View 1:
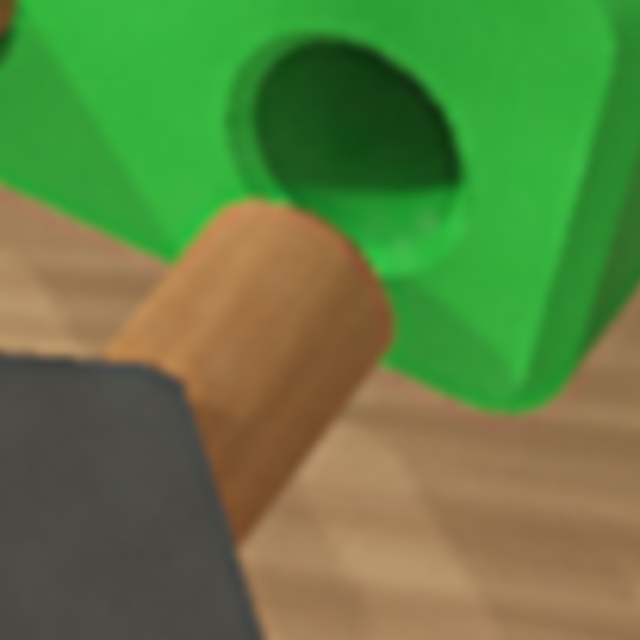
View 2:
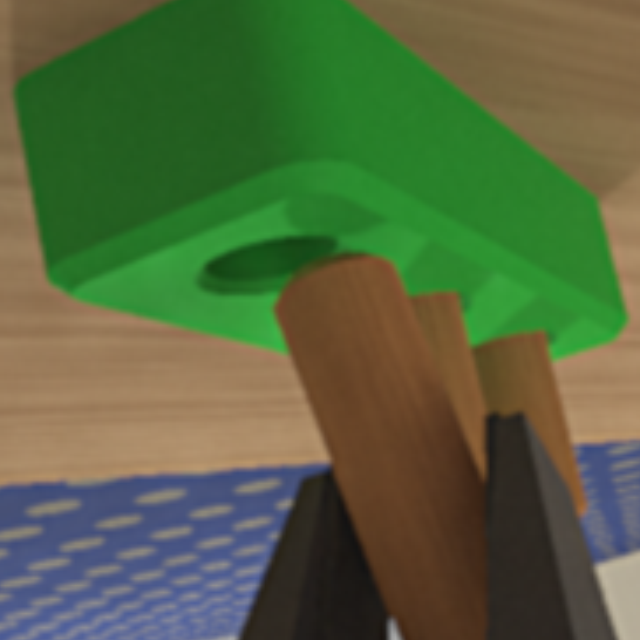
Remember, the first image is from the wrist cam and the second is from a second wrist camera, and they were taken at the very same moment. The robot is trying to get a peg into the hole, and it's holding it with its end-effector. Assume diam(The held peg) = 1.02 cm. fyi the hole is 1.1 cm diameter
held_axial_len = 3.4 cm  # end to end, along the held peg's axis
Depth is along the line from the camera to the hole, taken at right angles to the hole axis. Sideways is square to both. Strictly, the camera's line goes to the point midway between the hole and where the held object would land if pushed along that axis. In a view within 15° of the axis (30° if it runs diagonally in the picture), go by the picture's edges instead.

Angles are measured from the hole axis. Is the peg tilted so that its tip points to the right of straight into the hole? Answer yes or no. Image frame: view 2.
no
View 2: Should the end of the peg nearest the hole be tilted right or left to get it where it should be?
right
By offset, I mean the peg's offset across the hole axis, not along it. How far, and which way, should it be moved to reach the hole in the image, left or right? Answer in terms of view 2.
4.1 mm left
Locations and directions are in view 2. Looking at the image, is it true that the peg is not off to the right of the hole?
No
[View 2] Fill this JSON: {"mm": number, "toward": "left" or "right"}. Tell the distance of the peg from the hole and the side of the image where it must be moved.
{"mm": 4.1, "toward": "left"}
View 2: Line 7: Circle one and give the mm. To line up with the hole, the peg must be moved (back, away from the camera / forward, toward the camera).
Back, away from the camera, 2.7 mm
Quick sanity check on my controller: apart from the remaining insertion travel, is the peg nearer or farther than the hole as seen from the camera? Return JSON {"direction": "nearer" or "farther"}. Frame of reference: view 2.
{"direction": "nearer"}
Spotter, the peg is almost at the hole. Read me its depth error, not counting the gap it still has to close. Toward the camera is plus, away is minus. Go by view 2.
+2.7 mm
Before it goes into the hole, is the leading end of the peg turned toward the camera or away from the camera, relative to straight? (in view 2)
away
